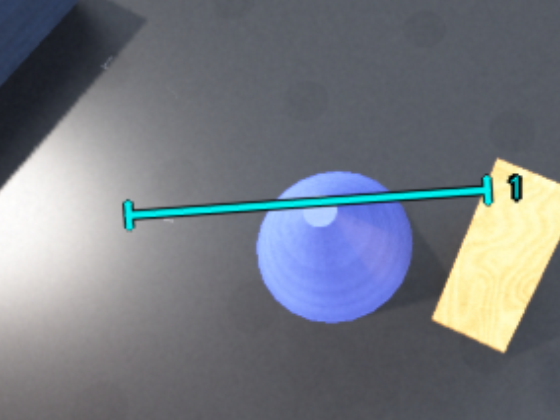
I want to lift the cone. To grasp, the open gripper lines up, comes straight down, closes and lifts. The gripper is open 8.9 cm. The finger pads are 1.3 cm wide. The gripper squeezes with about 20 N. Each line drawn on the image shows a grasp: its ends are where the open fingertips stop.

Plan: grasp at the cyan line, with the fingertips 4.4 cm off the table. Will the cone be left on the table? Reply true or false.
true
